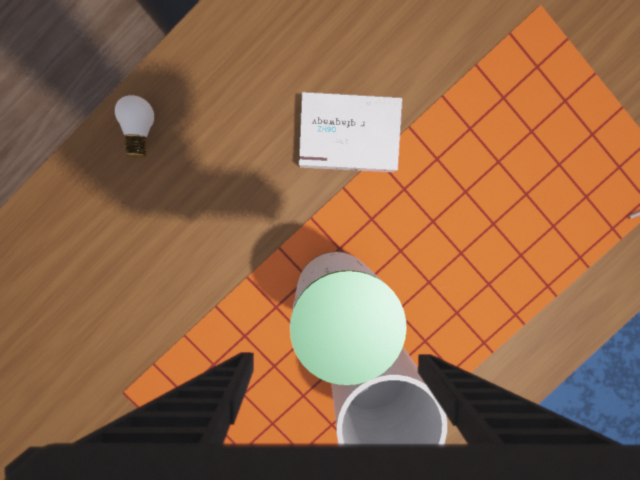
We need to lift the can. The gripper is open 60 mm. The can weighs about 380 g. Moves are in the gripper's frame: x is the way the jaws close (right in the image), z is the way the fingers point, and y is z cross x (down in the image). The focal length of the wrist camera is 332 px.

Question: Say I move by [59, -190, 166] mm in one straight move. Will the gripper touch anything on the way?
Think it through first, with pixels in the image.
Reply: Path of the gripper's tip: [336, 362] to [398, 50]
Height above the table: 198 mm to 32 mm
Nothing is in the way.
Answer: No

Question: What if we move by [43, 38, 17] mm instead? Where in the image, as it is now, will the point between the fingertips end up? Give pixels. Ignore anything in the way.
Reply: [431, 431]

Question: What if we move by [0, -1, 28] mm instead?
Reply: [331, 331]

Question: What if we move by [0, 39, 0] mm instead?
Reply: [333, 462]

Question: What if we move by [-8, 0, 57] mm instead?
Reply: [313, 314]

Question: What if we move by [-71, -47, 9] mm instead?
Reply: [148, 227]

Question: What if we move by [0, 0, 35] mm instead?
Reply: [330, 329]

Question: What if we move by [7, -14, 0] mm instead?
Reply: [355, 324]

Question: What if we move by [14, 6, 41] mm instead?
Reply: [357, 336]
